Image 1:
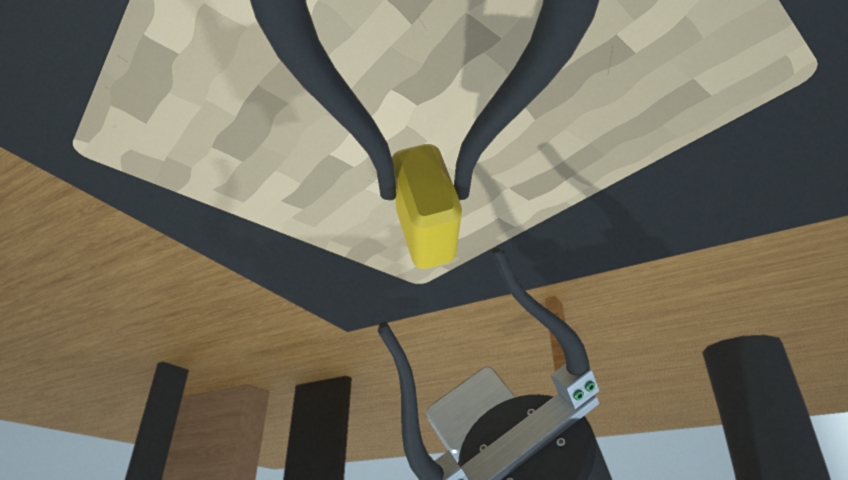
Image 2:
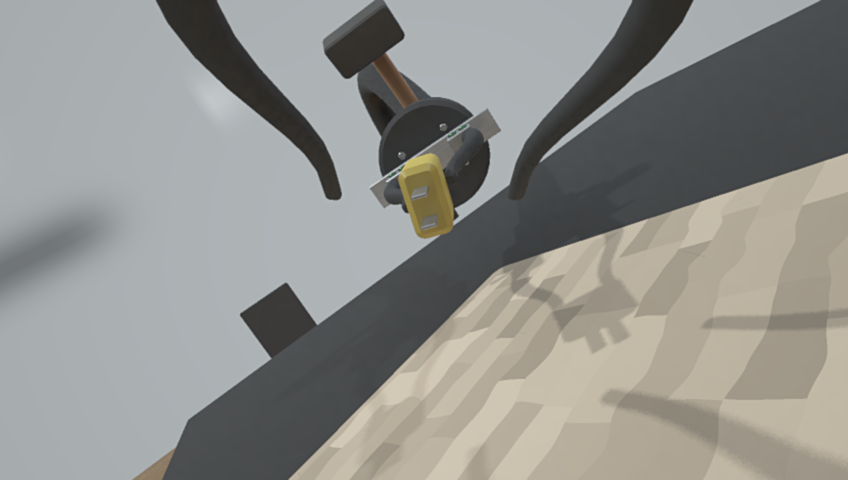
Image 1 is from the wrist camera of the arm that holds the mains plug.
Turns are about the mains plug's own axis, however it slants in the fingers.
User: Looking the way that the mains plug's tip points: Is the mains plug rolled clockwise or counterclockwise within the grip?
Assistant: Counterclockwise
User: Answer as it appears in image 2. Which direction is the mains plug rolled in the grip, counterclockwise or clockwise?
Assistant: Clockwise
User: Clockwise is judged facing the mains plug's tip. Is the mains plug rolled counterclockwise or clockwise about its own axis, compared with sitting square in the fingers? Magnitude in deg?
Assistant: Clockwise, 17°
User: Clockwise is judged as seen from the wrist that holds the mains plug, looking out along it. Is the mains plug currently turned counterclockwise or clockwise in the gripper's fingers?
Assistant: Counterclockwise
